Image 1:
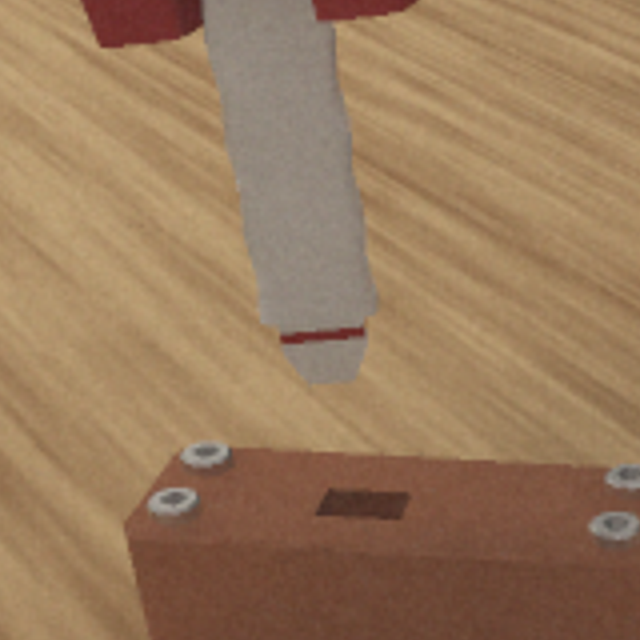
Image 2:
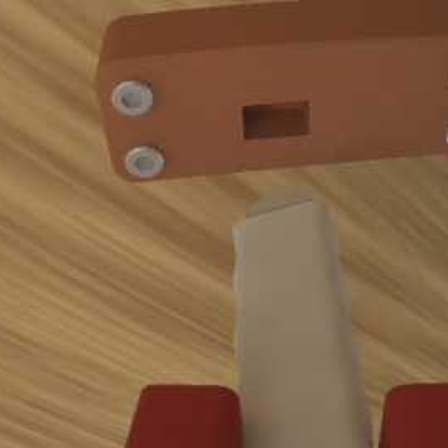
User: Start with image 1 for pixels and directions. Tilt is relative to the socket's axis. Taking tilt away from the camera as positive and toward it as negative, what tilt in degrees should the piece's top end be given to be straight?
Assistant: -5°

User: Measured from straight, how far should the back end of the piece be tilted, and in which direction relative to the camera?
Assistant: 5°, toward the camera

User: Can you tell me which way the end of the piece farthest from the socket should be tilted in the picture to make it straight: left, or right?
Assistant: Right

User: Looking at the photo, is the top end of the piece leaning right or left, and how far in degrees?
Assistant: Left, 2°

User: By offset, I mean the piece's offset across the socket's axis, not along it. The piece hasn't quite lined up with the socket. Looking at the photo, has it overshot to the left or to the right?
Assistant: It has overshot to the left.

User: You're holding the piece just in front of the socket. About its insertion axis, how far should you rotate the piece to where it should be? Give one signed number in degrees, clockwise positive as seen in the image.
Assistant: +15°

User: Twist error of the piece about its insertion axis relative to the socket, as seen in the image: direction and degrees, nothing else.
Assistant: counterclockwise 15°

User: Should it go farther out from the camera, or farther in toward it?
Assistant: Farther out from the camera, 1.2 mm.

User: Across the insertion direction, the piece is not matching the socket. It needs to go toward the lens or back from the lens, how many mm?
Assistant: Back from the lens, 1.2 mm.
